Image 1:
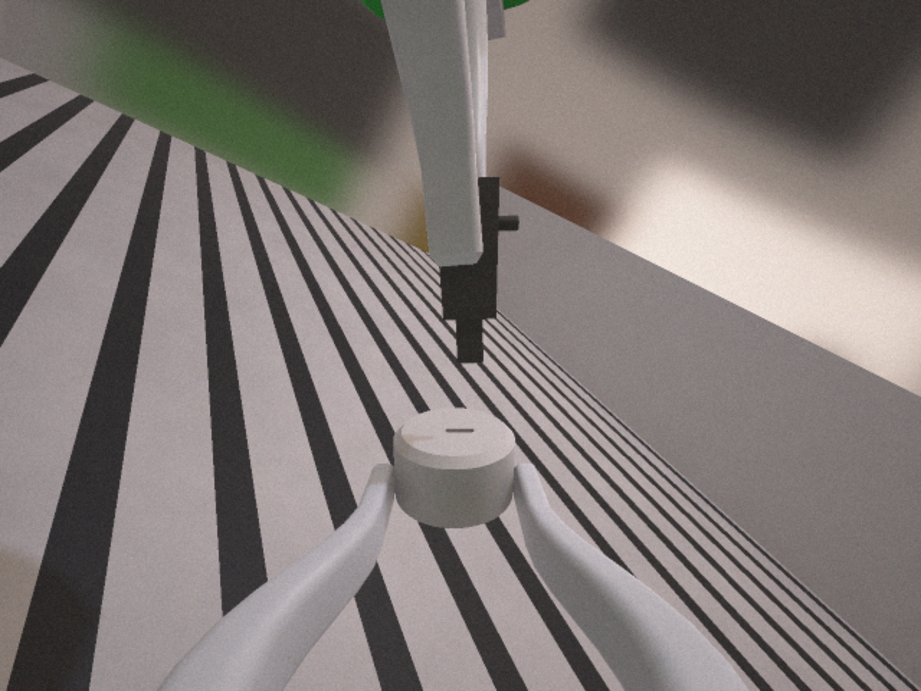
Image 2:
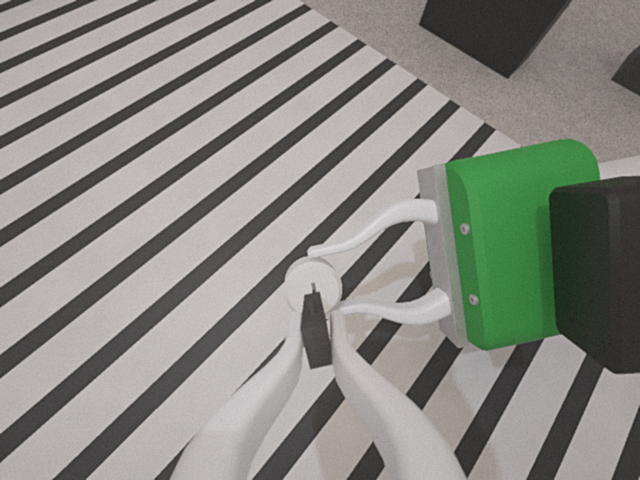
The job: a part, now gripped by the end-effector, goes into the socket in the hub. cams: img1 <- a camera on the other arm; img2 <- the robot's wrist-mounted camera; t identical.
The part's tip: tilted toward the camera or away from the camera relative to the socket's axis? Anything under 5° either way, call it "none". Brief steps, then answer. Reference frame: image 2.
If it were straight, the part would be seen about 20° from end-on
It's seen about 22° from end-on
Its tail end leans 22 - 20 = 2° away from the camera, so its tip points toward the camera
So: none

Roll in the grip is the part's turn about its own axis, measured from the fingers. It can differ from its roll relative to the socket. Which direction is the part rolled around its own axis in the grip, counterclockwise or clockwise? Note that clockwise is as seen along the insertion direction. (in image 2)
counterclockwise

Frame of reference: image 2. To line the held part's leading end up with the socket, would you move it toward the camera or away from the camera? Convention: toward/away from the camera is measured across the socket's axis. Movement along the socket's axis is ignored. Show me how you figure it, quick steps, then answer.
Image 2: tip at [314, 296], socket at [314, 289]
Image 1: tip at [470, 362], socket at [459, 430]
Let g be the gap along the axis, d the offset away from image 2's camera, and s the offset to the right in image 2
s ≈ -0.5 mm
In image 2 it looks 2.9 mm out along the axis: 0.31 g + 0.95 d + 0.01 s = 2.9
In image 1 it looks 15.0 mm out along the axis: 0.9 g - 0.01 d - 0.44 s = 15.0
Solving: g = 16.4 mm, d = -2.3 mm
So: away

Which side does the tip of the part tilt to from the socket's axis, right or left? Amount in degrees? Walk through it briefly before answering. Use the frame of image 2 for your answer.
Tip at [314, 296]
30 mm back along its center line: [316, 331]
If it were straight, that would be at [321, 327]
The difference has a component of 5.6 px left
At about 3.12 px/mm, that's 5.6 / 3.12 = 1.8 mm
Its tail end leans asin(1.8 / 30) = 3° that way, so its tip points right
So: right, 3°
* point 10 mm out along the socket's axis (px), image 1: [459, 390]
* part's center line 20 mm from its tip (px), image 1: [467, 273]
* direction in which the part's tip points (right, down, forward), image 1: [0.03, 0.98, 0.20]
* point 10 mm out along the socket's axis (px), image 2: [315, 296]
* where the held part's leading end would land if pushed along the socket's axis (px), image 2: [312, 284]
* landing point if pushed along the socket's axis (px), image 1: [469, 429]

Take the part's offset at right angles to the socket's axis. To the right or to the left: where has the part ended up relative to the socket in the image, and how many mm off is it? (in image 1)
To the right, 2.4 mm

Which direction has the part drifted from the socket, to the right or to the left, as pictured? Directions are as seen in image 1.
It has drifted to the right.
